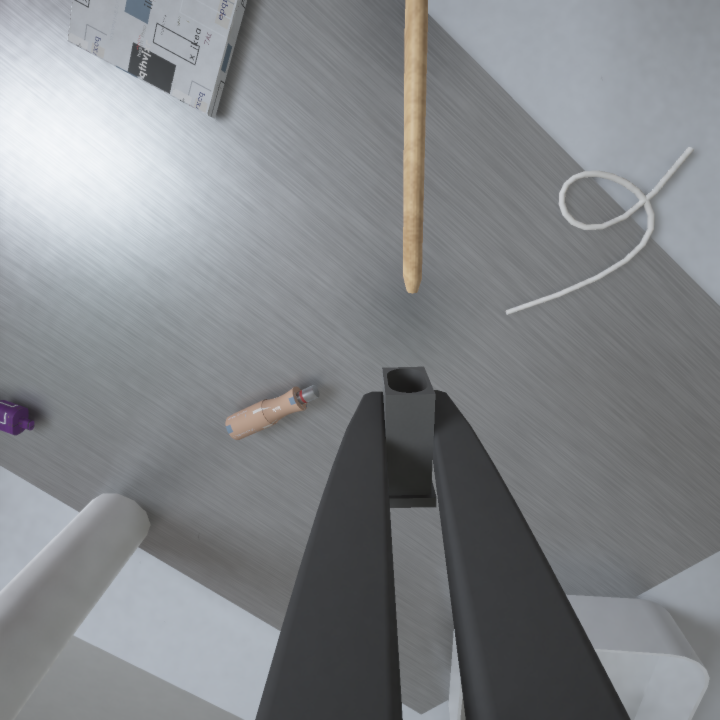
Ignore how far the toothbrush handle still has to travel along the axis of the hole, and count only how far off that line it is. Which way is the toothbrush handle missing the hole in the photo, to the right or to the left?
It's missing it to the right.
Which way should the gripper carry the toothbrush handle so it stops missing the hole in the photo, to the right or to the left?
It should carry it to the left.
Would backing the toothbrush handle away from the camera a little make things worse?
No
